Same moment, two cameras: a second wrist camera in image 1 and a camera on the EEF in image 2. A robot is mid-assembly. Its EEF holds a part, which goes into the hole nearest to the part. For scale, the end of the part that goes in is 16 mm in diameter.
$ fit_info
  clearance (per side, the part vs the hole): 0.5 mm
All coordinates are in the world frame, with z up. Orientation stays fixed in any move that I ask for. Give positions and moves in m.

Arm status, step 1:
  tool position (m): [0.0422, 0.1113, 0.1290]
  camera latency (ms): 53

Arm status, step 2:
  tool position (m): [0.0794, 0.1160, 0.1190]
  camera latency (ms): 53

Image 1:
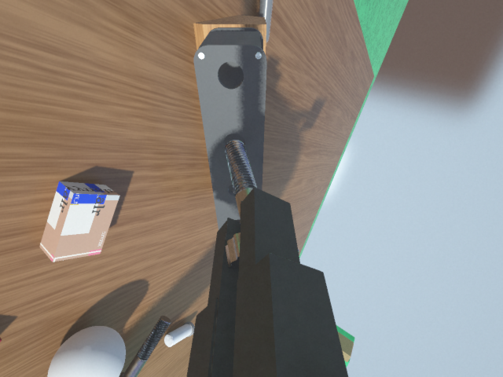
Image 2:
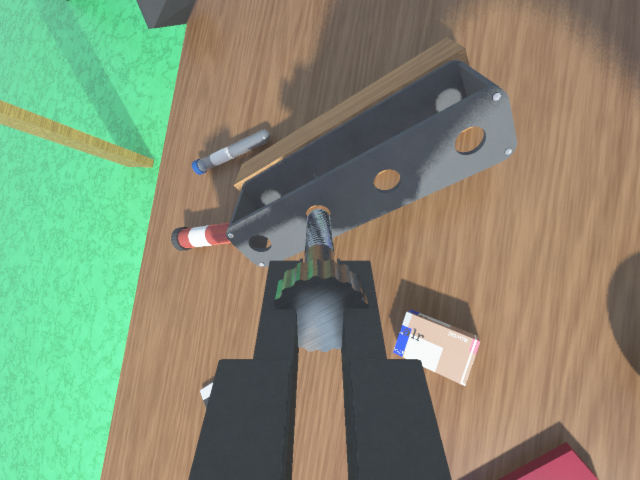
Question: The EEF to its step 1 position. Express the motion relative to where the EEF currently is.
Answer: [-0.0372, -0.0047, 0.0100]
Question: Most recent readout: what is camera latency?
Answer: 53 ms
